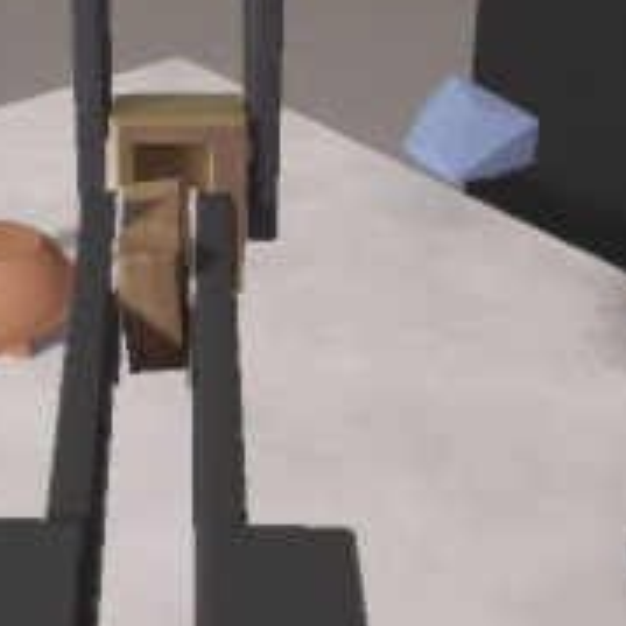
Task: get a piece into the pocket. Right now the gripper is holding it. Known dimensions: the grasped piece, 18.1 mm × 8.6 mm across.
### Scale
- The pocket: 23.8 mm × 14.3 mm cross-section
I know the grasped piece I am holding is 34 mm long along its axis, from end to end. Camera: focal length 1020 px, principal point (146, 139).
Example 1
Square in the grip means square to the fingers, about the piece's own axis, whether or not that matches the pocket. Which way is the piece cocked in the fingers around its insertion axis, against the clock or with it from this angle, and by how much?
Against the clock, 7°
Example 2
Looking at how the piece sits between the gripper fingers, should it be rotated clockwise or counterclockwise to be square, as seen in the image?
Clockwise
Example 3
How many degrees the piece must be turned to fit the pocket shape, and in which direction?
5° clockwise
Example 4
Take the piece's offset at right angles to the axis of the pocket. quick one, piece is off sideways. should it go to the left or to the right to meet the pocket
to the right
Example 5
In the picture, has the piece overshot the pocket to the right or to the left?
It has overshot to the left.
